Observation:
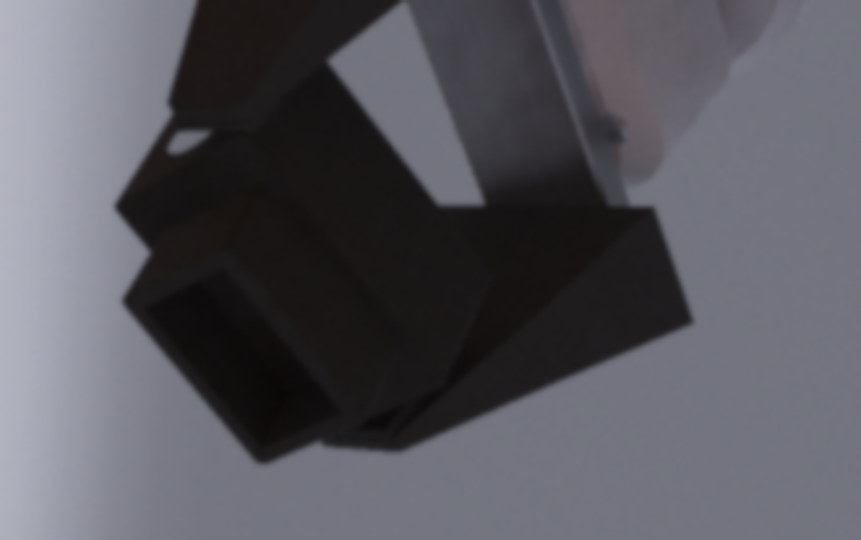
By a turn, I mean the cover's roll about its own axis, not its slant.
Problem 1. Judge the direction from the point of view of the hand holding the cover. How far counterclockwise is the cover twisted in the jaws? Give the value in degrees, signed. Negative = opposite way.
-16.9

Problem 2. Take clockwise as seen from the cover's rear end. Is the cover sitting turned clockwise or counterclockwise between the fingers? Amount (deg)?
16.9° clockwise

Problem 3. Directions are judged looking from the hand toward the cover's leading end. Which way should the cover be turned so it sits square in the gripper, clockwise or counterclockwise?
counterclockwise
